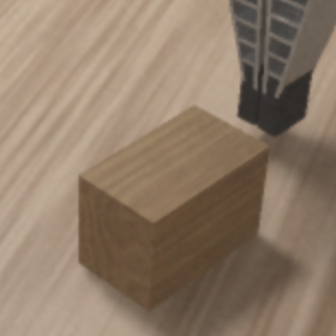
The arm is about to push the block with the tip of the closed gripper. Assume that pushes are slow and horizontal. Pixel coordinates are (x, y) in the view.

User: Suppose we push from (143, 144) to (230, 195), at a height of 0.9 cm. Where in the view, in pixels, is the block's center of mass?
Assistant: (172, 205)

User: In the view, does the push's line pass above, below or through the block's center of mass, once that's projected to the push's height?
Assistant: Above it

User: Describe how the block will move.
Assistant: It slides, and turns clockwise by about 40° (seen from above).
